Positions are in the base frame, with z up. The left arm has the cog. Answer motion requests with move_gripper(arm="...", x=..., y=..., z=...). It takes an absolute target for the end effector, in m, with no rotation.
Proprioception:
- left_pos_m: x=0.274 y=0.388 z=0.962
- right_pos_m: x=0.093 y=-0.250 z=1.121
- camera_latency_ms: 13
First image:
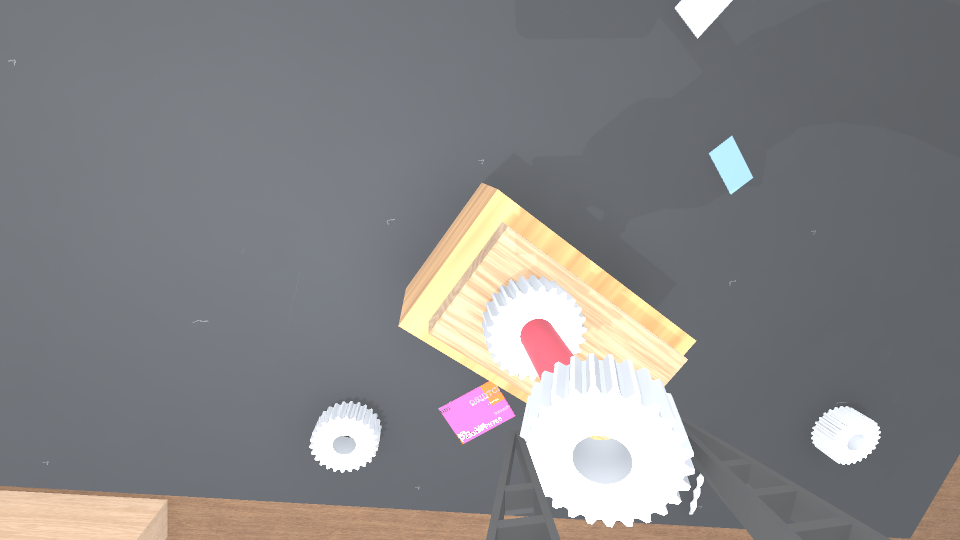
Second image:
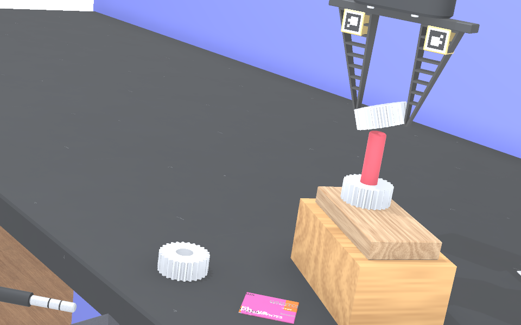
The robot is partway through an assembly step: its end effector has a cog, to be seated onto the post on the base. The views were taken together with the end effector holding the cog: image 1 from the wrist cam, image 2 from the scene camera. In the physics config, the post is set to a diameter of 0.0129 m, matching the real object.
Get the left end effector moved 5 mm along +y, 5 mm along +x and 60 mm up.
move_gripper(arm="left", x=0.279, y=0.393, z=1.022)
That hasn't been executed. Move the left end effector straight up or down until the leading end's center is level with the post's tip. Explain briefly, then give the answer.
Now at x=0.274 y=0.388 z=0.962
Move by x=0.000 y=0.000 z=-0.007
x: 0.274 + 0.000 = 0.274
y: 0.388 + 0.000 = 0.388
z: 0.962 - 0.007 = 0.955
So: move_gripper(arm="left", x=0.274, y=0.388, z=0.955)
